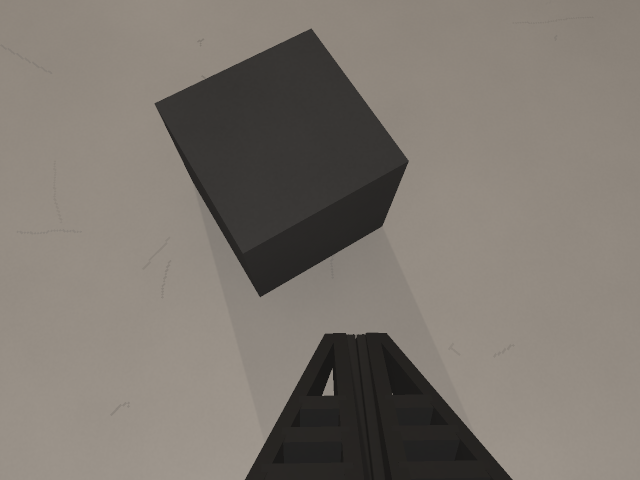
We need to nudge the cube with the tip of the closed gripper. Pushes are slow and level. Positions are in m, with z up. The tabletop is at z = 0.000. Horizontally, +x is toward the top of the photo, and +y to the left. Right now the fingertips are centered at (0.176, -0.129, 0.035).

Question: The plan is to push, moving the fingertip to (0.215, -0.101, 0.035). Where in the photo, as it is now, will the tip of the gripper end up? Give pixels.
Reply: (225, 167)

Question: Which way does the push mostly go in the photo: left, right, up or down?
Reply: up

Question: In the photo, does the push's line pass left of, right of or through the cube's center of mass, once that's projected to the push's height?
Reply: Left of it

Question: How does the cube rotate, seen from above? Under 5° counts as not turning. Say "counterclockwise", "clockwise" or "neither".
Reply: clockwise

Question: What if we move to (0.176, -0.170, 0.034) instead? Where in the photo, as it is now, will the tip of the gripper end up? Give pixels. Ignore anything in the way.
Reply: (552, 345)

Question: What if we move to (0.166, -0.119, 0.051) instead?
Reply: (302, 389)
